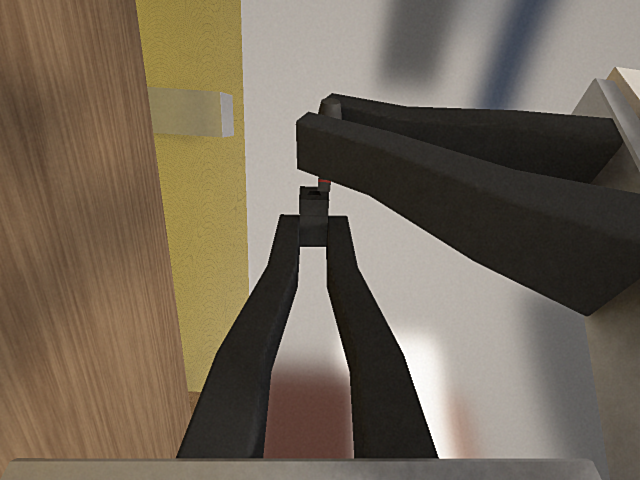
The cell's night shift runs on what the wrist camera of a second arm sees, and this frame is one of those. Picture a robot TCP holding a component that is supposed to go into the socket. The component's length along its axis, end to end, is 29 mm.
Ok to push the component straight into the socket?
Not yet. Swing the component's tail end 2° to the near side, pivoting on its leading end. Move the component 3.2 mm left. Then push it straight in.
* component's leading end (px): (323, 190)
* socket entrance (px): (314, 193)
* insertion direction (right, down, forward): [-0.03, 0.70, 0.72]
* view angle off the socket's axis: 53°
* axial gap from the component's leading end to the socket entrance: 1.6 mm
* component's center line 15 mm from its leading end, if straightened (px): (325, 149)
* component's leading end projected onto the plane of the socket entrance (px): (323, 193)
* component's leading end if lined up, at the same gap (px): (314, 189)
